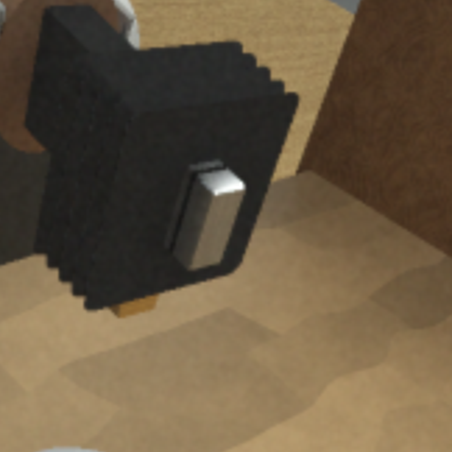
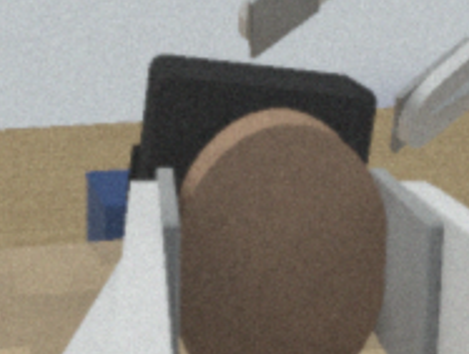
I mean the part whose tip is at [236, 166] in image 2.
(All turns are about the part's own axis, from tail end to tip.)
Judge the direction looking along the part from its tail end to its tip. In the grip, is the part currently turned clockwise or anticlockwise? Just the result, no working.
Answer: clockwise

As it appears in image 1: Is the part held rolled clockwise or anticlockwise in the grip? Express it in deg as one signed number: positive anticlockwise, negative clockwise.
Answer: 7

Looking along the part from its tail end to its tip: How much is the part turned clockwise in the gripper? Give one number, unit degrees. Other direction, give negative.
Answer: 7
